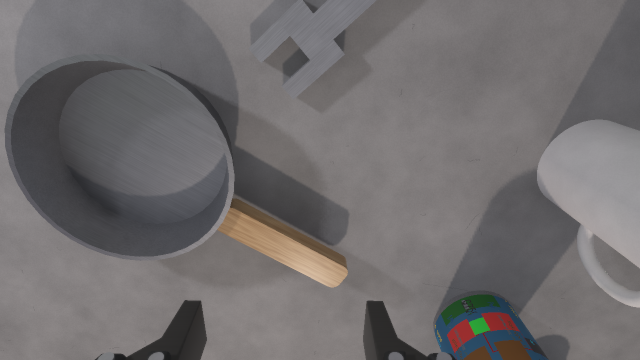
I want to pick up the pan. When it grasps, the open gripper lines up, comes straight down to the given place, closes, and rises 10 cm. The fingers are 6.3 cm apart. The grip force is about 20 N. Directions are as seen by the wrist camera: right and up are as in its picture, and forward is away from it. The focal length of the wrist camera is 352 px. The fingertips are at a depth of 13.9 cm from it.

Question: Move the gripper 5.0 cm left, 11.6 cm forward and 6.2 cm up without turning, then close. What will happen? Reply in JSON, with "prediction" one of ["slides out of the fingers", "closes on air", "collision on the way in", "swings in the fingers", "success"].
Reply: {"prediction": "swings in the fingers"}
